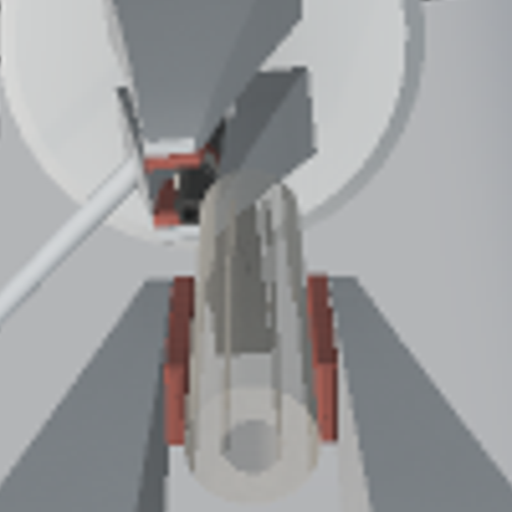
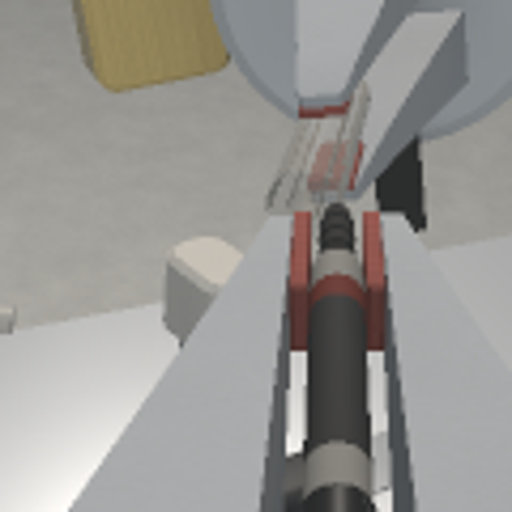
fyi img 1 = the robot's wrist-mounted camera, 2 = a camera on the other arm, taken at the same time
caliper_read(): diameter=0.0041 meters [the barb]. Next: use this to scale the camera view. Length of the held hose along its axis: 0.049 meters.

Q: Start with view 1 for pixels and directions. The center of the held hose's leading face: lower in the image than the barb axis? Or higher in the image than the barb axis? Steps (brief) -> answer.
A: Leading end at (249, 215), barb at (190, 212)
Gap along the axis ≈ 21.5 mm
Pushed straight on, it lands at (251, 168)
Its miss has a component of 44.8 px up in the image
Scale that way ≈ 8.56 px/mm
Offset = 44.8 / 8.56 = 5.2 mm
=> Higher
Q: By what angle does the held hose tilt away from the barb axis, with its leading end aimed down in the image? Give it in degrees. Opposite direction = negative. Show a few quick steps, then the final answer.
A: Leading end at (249, 215)
30 mm back along its center line: (251, 339)
If it were straight, that would be at (246, 305)
The difference has a component of 35.0 px down in the image
At about 11.4 px/mm, that's 35.0 / 11.4 = 3.1 mm
Its back end leans asin(3.1 / 30) = 6° that way, so its leading end points up in the image
=> -6
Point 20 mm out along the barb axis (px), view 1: (181, 260)
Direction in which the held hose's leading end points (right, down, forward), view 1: [0.01, -0.43, 0.90]
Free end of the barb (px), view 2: (336, 215)
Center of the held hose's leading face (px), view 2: (303, 206)
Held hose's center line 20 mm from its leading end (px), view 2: (320, 155)
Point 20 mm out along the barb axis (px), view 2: (336, 156)
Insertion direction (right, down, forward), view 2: [0.01, 0.41, -0.91]
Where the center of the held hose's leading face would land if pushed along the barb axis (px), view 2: (299, 275)
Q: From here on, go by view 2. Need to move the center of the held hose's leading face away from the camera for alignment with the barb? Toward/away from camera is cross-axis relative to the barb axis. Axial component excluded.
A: No
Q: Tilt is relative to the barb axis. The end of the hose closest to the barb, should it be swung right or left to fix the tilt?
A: It should be swung right.
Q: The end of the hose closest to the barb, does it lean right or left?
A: It leans left.
